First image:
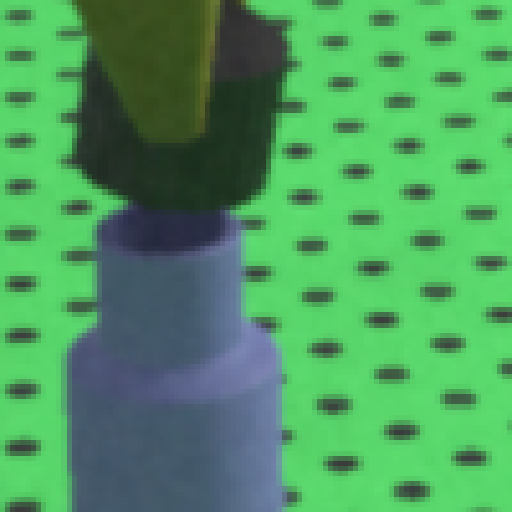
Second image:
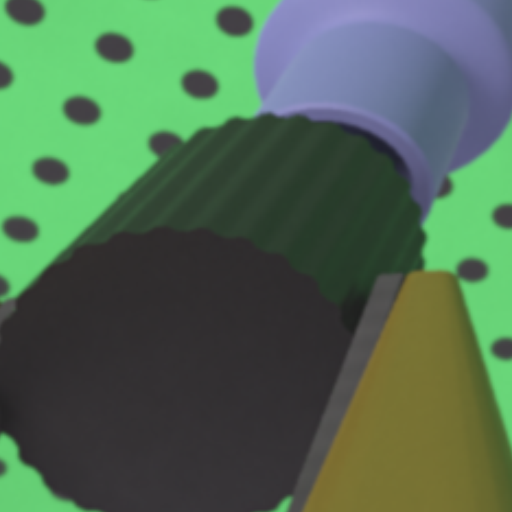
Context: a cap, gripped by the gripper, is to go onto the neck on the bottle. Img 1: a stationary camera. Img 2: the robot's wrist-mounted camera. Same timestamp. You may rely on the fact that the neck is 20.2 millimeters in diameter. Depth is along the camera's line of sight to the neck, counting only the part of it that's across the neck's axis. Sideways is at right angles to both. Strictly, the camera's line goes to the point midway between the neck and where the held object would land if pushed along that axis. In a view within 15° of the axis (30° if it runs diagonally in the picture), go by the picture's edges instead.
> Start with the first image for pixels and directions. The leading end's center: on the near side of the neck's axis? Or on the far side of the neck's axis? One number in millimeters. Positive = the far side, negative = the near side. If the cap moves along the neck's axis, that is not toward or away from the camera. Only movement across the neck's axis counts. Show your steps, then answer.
The first image: leading end at (170, 166), neck at (167, 227)
The second image: leading end at (279, 244), neck at (330, 188)
Let g be the gap along the axis, d the offset away from the first image's camera, and s the offset to the right in the first image
s ≈ 0.6 mm
In the first image it looks 8.1 mm out along the axis: 0.91 g + 0.42 d = 8.1
In the second image it looks -1.7 mm across the axis (right is positive): -0.75 d - 0.66 s = -1.7
Solving: g = 8.1 mm, d = 1.7 mm
Final answer: 1.7

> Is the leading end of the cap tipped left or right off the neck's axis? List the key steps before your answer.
Leading end at (170, 166)
10 mm back along its center line: (180, 98)
If it were straight, that would be at (168, 96)
The difference has a component of 12.3 px right
At about 7.53 px/mm, that's 12.3 / 7.53 = 1.6 mm
Its tail end leans asin(1.6 / 10) = 9° that way, so its leading end points left
Final answer: Left

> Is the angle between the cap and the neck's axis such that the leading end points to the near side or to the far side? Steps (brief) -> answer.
If it were straight, the cap would be seen about 66° from end-on
It's seen about 63° from end-on
Its tail end leans 66 - 63 = 3° to the near side, so its leading end points to the far side
Final answer: Far side
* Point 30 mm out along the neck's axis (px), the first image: (161, 16)
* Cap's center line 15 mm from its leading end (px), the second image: (205, 348)
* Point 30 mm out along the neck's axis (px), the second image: (190, 448)
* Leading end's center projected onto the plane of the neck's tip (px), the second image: (311, 187)
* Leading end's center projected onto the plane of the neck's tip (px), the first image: (171, 221)

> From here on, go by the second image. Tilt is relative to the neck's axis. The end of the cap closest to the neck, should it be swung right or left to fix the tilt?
It should be swung left.
